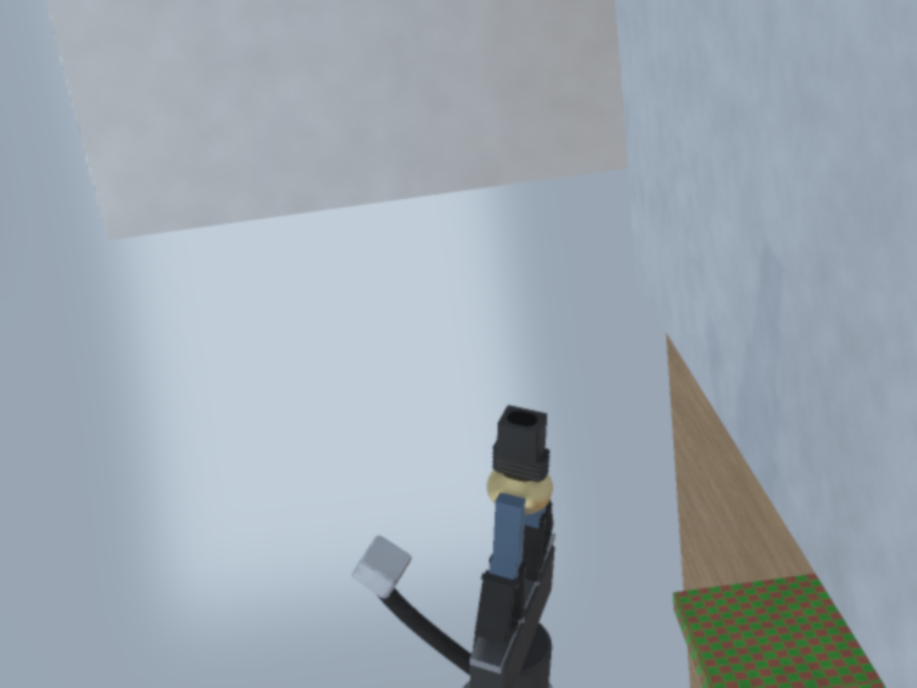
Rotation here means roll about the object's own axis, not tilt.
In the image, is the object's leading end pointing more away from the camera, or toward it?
toward
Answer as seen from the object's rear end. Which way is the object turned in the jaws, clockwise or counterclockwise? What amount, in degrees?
0°
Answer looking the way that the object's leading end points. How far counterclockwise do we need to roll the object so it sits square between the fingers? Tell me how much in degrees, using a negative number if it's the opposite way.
0
